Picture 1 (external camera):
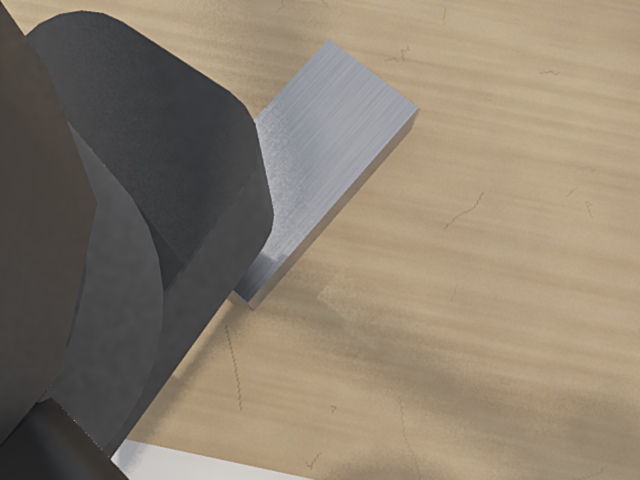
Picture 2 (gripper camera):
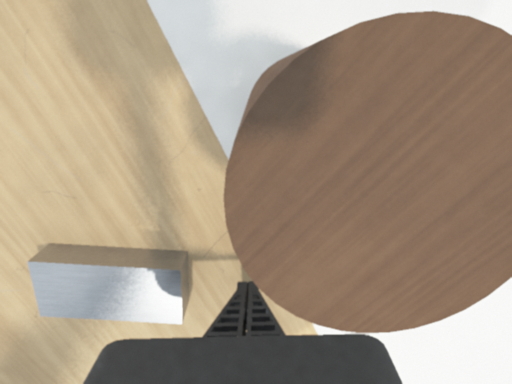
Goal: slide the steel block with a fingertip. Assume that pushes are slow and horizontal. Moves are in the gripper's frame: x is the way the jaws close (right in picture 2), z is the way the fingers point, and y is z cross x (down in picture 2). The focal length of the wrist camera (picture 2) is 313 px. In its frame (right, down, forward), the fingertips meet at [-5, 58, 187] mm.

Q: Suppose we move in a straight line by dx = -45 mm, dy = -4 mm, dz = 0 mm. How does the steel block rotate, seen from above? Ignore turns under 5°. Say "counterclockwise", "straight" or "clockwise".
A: straight

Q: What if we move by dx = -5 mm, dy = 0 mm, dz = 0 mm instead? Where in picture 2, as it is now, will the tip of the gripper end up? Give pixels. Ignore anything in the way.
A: [239, 289]

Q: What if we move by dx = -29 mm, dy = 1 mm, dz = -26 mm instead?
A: [190, 326]

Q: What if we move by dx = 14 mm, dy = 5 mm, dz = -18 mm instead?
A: [272, 318]

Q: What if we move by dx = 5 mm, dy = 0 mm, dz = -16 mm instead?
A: [257, 307]
